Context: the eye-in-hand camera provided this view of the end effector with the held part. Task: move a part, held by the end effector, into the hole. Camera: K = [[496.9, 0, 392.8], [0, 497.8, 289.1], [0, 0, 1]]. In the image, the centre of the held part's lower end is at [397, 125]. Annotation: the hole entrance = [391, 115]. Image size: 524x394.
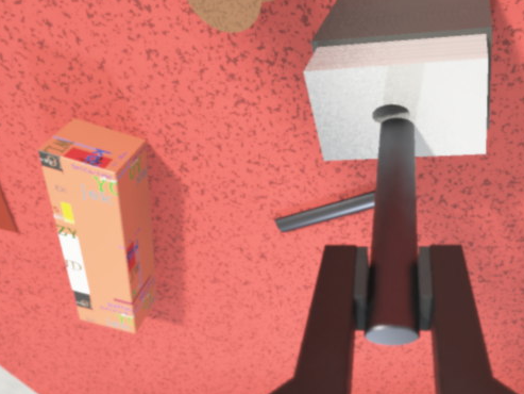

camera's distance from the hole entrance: 17.0 cm
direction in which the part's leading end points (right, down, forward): [0.02, -0.69, 0.72]
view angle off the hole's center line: 26.5°
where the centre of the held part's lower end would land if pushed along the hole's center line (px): [397, 124]
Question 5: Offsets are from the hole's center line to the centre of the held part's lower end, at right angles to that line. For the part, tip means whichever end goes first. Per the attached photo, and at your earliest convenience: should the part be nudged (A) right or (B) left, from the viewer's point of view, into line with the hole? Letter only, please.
B
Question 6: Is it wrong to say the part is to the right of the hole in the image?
No
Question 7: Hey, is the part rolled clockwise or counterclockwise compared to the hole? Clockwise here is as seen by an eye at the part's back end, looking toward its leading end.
clockwise
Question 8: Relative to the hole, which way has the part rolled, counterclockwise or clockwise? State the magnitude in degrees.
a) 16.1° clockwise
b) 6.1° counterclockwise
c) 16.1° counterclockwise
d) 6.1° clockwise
d
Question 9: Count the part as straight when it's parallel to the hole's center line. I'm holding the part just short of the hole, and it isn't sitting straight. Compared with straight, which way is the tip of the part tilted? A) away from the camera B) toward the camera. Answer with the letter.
A
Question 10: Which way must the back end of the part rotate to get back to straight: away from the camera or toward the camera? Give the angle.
Away from the camera, 2.2°
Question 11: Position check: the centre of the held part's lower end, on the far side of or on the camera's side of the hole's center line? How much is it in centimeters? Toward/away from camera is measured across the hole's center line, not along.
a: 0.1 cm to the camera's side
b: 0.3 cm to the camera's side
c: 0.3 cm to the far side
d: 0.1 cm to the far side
c
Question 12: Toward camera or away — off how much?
3 mm away from the camera.
